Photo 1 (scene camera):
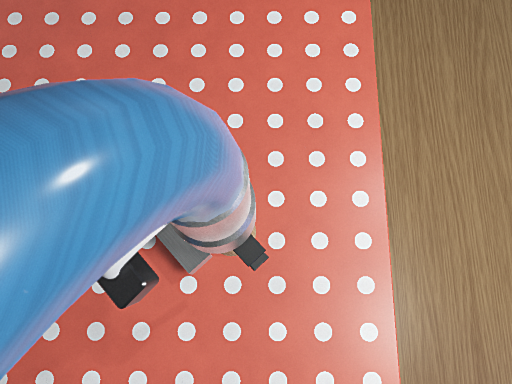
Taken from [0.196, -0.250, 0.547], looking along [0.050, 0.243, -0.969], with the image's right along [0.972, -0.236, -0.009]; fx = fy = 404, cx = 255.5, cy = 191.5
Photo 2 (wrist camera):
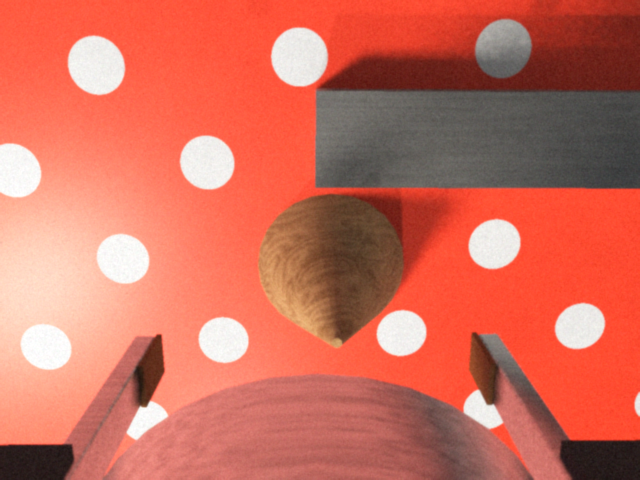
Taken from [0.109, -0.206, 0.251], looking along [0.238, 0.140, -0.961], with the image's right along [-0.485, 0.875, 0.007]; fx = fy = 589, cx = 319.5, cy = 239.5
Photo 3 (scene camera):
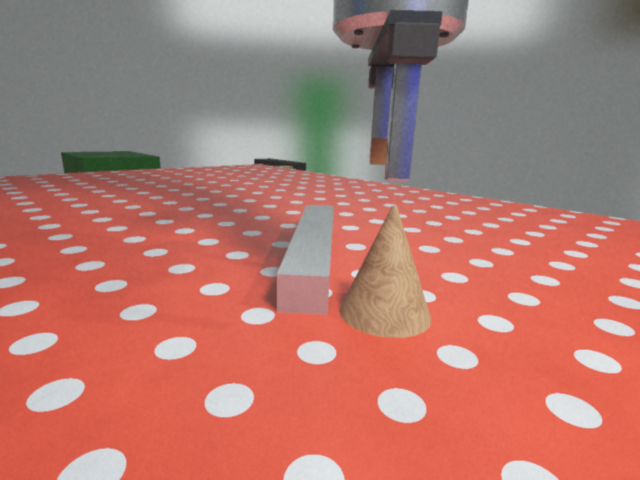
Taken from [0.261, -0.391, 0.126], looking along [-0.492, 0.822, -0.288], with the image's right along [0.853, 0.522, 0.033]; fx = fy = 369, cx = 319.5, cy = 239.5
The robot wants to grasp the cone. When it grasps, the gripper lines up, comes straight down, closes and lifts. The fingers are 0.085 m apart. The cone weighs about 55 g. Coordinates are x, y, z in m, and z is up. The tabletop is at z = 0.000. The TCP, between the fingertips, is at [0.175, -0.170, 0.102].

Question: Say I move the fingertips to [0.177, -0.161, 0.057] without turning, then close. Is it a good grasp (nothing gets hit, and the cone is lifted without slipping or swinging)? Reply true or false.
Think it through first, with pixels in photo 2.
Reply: Open fingertips: [214, 309] and [455, 308]
Their height above the table: 0.057 m
Way in: clear.
The fingers overlap it by 0.021 m from their tips.
Width at the pads: 0.019 m
Once gripped, the pads press on it about 20° from head-on.
Weight: about 55 g
Center of mass: [332, 281], 0.002 m horizontally from the middle of where it's gripped
The pads can hold that.
Answer: true

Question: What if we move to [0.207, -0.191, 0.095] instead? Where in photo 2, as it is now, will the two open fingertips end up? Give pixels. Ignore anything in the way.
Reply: [59, 396] and [345, 395]

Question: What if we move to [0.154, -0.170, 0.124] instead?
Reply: [177, 326] and [542, 324]
